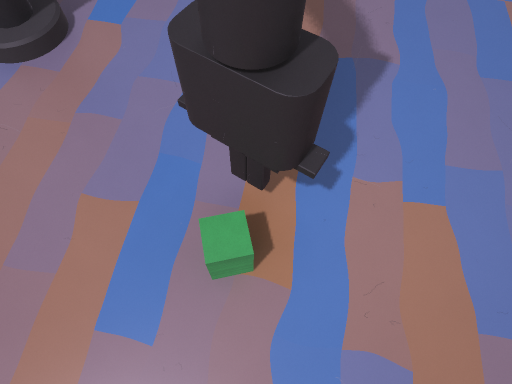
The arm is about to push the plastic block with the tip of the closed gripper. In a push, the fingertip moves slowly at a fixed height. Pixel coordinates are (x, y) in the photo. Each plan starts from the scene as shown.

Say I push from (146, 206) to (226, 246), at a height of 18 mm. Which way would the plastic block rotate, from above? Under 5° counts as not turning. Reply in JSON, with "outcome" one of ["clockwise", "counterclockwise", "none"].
{"outcome": "clockwise"}

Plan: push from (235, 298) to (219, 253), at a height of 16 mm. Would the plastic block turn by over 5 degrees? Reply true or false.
true

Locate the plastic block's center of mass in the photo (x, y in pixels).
(227, 246)

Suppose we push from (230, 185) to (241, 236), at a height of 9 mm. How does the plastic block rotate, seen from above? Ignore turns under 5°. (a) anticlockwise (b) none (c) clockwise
c

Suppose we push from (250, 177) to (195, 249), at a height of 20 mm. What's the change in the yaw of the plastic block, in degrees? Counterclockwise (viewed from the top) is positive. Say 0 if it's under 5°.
31

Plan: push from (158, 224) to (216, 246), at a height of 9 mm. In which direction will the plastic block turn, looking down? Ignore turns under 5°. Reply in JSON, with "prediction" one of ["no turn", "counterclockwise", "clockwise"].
{"prediction": "clockwise"}

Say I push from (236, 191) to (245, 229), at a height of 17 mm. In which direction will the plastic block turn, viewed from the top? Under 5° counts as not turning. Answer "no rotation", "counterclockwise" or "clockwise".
clockwise
